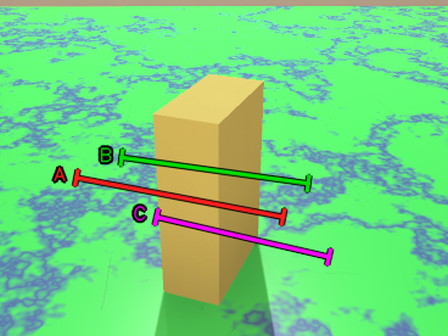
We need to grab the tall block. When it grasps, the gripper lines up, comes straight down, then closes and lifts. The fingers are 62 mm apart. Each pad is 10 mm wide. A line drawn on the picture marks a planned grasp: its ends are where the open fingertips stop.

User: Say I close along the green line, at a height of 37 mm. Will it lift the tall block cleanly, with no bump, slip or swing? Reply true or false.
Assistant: true
